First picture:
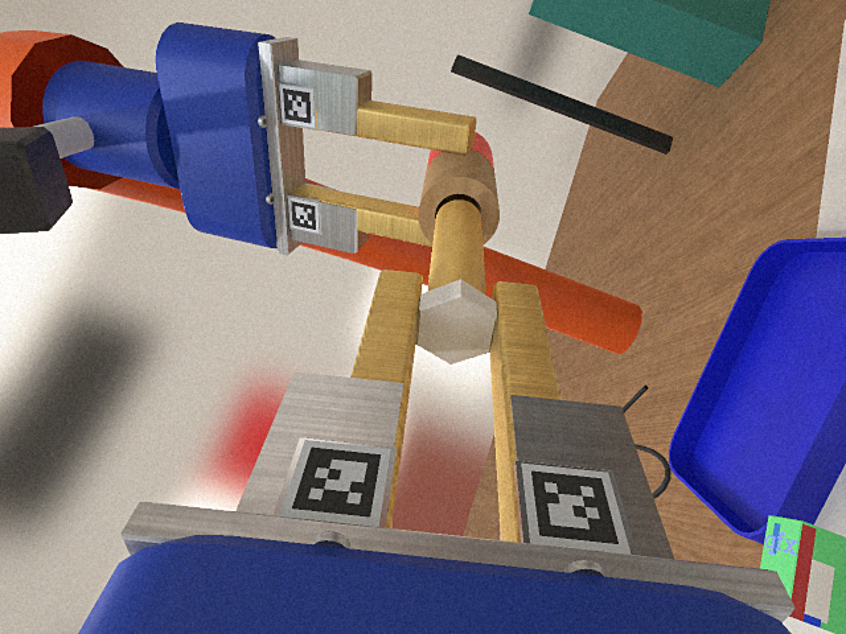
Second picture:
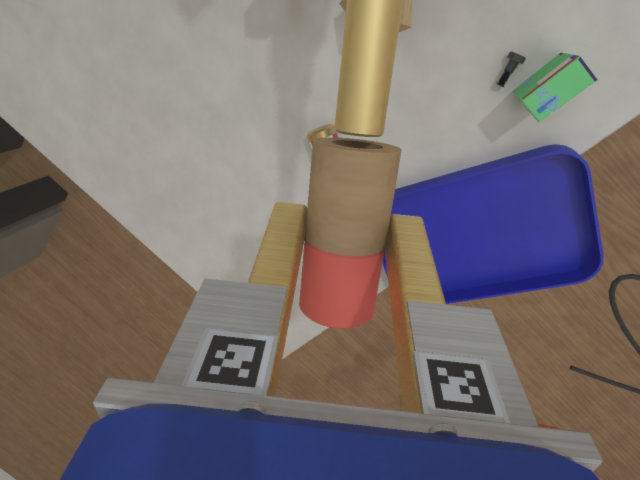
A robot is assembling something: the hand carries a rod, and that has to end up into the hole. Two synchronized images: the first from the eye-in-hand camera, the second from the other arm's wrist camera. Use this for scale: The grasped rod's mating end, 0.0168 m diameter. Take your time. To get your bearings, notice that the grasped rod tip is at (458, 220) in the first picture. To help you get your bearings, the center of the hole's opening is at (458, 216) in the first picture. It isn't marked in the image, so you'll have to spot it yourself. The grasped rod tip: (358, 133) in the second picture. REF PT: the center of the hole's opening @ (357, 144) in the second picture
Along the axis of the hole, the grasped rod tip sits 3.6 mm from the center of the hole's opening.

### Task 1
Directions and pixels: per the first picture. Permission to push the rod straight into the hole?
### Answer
Yes. It's lined up and straight, so guide it straight in.
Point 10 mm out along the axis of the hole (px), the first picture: (458, 228)
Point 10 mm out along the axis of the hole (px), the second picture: (360, 113)
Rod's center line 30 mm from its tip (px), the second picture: (370, 34)
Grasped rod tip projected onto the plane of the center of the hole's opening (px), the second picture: (357, 144)
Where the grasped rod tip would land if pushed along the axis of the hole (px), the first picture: (458, 216)
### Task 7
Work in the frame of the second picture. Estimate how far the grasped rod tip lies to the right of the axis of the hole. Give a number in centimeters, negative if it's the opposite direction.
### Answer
0.00
